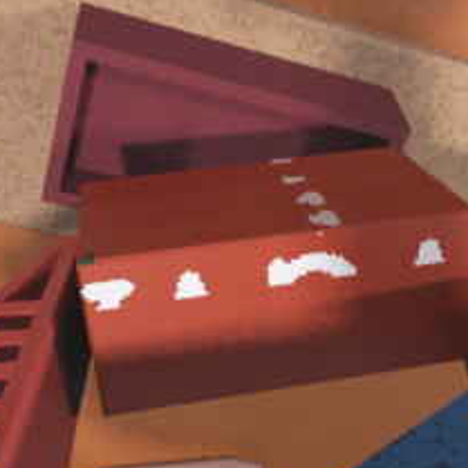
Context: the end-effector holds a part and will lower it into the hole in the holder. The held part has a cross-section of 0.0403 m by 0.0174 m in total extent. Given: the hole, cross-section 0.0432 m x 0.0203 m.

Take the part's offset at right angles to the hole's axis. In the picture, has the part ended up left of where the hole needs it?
No
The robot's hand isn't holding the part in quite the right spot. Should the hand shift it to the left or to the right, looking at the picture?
It should shift it to the left.
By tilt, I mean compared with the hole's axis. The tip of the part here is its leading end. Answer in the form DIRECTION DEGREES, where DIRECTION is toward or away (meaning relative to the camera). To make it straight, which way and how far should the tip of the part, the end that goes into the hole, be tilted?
toward 13
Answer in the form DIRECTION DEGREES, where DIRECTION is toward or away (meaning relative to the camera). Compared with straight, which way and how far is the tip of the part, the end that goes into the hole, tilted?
away 13
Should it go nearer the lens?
Yes
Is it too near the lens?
No
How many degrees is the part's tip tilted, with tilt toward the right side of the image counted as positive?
-6°
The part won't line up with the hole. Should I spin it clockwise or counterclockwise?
Spin it 20° clockwise.
